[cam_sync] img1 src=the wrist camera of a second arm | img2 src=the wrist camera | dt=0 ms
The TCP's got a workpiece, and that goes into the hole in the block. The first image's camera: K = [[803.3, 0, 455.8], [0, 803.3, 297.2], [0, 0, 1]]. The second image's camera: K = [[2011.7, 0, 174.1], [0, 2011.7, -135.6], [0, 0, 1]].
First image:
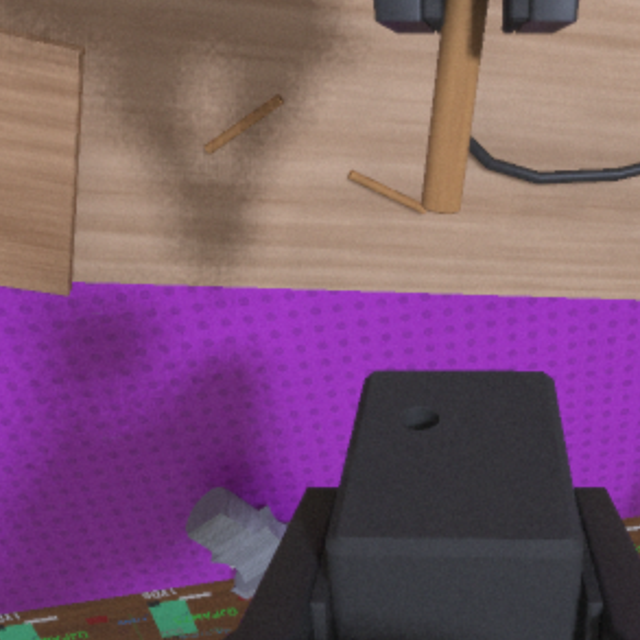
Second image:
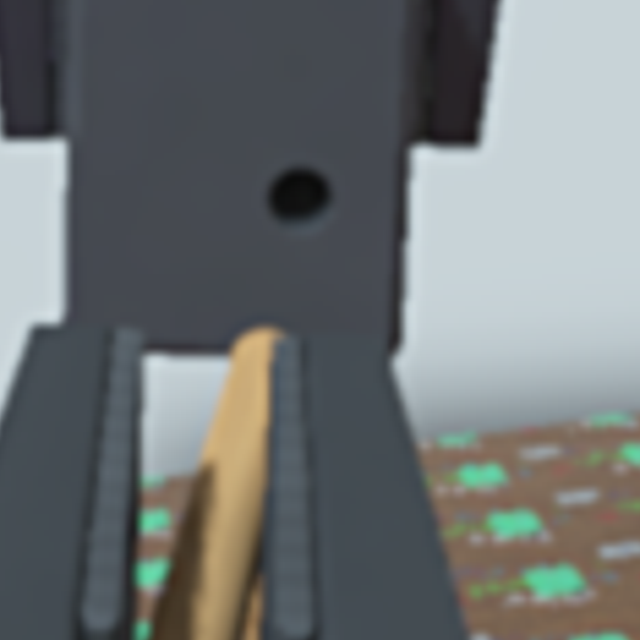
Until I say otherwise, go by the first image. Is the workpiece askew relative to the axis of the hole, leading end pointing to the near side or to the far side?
near side
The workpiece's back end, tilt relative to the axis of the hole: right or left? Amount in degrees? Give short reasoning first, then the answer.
Leading end at (440, 208)
20 mm back along its center line: (465, 7)
If it were straight, that would be at (438, 6)
The difference has a component of 27.7 px right
At about 10.51 px/mm, that's 27.7 / 10.51 = 2.6 mm
Its back end leans asin(2.6 / 20) = 7° that way, so its leading end points left
Answer: 7° right
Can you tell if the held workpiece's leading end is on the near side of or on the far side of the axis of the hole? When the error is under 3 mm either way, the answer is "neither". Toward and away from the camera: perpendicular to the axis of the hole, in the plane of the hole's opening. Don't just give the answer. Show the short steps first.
The first image: leading end at (440, 208), hole at (419, 418)
The second image: leading end at (268, 363), hole at (300, 200)
Let g be the gap along the axis, d the offset away from the first image's camera, and s the offset to the right in the first image
s ≈ 2.7 mm
In the first image it looks 21.7 mm out along the axis: 0.84 g + 0.55 d - 0.01 s = 21.7
In the second image it looks 9.0 mm out along the axis: 0.3 g + 0.95 d - 0.09 s = 9.0
Solving: g = 24.6 mm, d = 2.0 mm
Answer: neither
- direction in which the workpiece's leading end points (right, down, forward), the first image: [-0.13, 0.92, 0.37]
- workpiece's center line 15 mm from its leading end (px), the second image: (234, 488)
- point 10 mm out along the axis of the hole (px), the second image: (305, 246)
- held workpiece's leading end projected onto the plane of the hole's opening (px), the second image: (261, 228)
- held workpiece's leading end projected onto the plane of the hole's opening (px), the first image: (442, 408)
